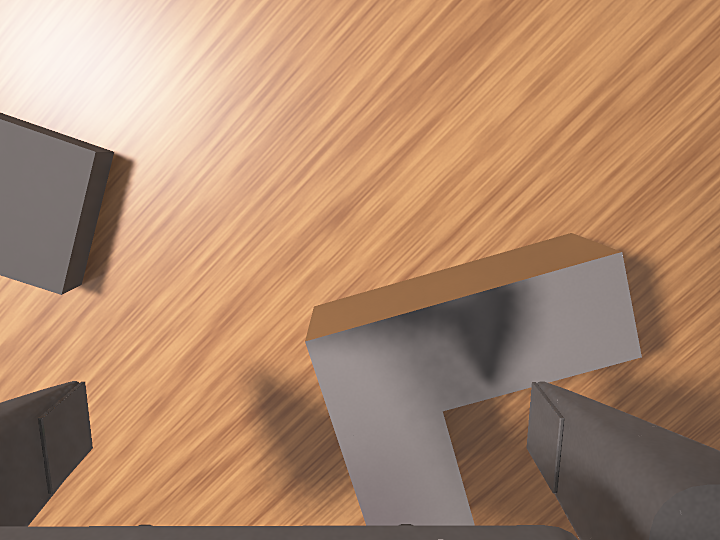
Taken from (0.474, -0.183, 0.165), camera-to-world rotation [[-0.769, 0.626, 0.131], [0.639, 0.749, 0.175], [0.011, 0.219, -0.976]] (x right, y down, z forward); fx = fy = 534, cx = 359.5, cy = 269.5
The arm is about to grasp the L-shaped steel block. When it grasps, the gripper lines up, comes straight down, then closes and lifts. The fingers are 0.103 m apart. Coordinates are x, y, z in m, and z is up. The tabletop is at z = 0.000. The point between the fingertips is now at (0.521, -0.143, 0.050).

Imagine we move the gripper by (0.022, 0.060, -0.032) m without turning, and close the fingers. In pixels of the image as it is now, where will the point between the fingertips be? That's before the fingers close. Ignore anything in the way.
(387, 538)

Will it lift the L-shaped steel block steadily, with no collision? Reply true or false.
false

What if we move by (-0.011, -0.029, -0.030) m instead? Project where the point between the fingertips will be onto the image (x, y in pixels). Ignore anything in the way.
(278, 266)

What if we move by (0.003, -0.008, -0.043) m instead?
(298, 336)

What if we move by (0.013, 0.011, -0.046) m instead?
(313, 395)

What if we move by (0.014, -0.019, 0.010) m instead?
(198, 412)
